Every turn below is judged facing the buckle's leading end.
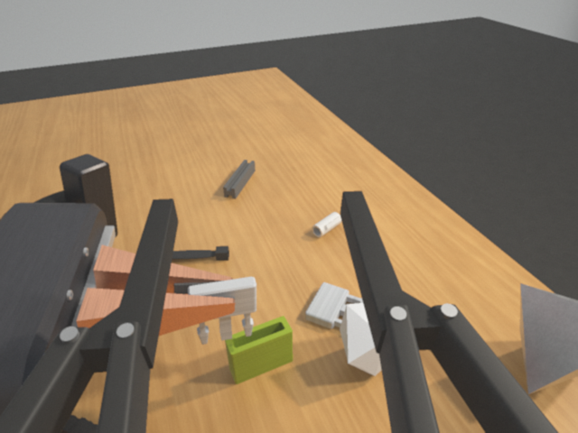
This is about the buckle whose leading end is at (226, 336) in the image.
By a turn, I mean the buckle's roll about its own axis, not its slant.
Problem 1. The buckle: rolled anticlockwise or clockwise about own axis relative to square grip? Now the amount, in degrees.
5° clockwise
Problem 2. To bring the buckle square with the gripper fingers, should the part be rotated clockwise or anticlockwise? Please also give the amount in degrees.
5° anticlockwise
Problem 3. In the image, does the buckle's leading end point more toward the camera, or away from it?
Away
